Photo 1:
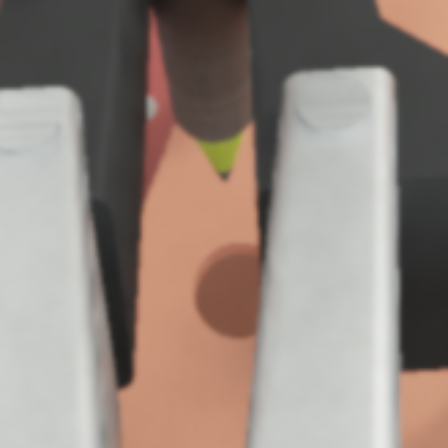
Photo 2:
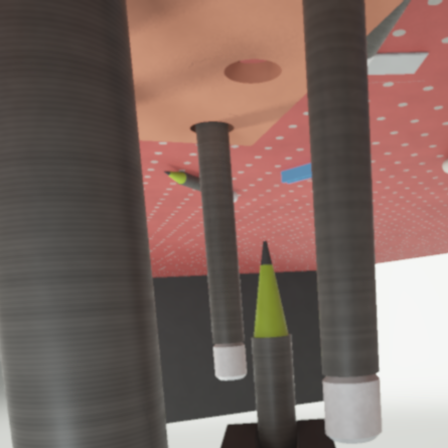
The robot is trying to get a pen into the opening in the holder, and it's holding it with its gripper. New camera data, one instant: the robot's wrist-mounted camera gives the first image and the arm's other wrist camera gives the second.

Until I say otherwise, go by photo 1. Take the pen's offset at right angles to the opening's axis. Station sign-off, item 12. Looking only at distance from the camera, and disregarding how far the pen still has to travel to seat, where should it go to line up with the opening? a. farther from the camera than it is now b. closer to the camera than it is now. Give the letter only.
b
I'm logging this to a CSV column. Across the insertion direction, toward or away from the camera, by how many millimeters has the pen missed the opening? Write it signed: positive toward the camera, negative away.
-1
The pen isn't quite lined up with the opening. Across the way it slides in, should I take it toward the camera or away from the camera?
toward
